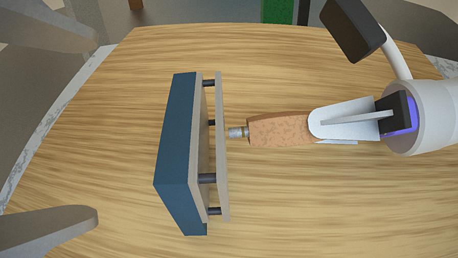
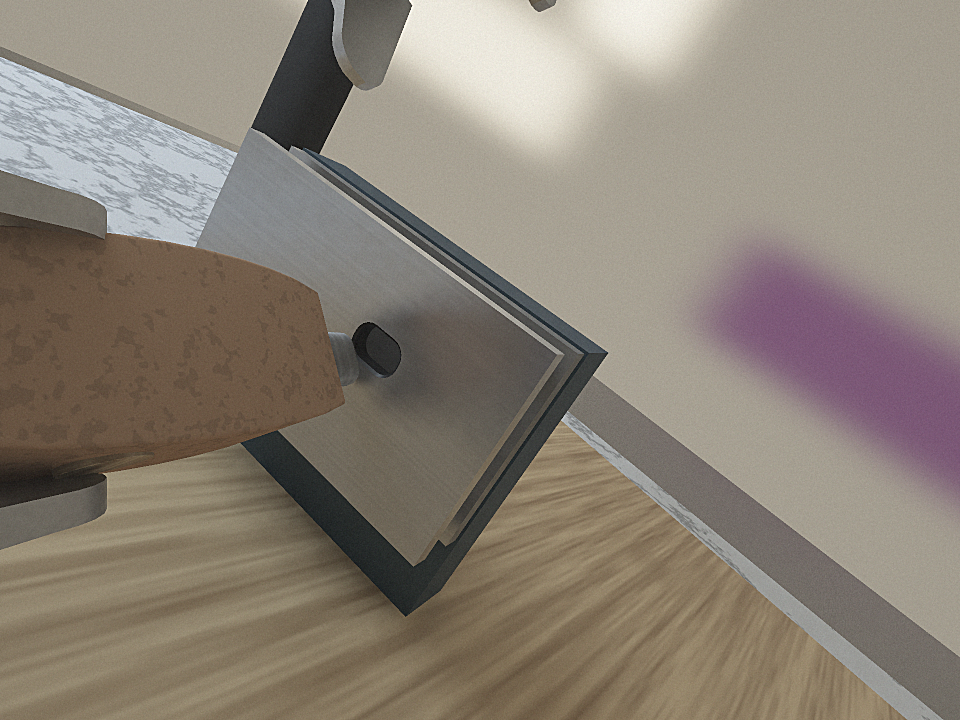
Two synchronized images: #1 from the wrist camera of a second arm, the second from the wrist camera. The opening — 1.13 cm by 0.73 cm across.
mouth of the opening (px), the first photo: [224, 124]
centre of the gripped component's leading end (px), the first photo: [228, 133]
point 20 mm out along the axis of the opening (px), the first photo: [254, 122]
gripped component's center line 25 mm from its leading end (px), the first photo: [266, 129]
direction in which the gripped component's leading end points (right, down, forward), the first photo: [-1.00, 0.09, 0.01]
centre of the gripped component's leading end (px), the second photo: [343, 359]
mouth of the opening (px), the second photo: [375, 349]
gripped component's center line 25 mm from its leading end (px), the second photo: [245, 359]
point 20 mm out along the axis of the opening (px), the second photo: [304, 349]
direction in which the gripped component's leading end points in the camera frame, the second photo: [0.41, 0.00, 0.91]
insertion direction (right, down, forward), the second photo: [0.43, -0.02, 0.90]
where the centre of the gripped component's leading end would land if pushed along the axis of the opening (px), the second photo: [351, 359]
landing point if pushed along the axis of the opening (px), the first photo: [224, 133]
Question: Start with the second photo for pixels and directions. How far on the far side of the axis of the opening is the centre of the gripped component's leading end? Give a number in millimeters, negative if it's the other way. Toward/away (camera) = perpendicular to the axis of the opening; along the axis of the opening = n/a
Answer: 5.9
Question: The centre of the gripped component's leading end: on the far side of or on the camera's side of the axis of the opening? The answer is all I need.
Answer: far side
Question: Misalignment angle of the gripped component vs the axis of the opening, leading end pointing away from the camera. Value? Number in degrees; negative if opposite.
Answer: 1
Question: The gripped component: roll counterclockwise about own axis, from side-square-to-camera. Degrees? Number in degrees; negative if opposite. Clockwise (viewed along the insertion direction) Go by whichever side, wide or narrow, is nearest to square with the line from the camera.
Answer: 17
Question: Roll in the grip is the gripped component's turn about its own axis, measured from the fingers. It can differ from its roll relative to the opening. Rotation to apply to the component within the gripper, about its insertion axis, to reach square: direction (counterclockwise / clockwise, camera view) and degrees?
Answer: clockwise, 17°
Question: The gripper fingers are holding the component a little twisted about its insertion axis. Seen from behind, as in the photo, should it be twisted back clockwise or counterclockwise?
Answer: Clockwise
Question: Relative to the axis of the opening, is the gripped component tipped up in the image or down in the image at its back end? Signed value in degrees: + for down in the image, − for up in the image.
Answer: -1
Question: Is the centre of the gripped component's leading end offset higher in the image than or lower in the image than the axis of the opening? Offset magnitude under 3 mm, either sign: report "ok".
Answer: ok
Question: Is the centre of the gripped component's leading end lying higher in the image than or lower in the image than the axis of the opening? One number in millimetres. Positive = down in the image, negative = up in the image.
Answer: 1.8
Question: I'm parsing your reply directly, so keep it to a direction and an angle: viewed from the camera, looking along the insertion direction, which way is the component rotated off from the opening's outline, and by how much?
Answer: clockwise 37°
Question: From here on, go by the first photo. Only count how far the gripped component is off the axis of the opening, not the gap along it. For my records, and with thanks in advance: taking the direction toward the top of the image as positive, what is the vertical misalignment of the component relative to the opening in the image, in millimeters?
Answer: -6.1 mm
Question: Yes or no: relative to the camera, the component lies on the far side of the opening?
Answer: Yes
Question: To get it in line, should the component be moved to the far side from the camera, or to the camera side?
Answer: To the camera side, 1.0 mm.
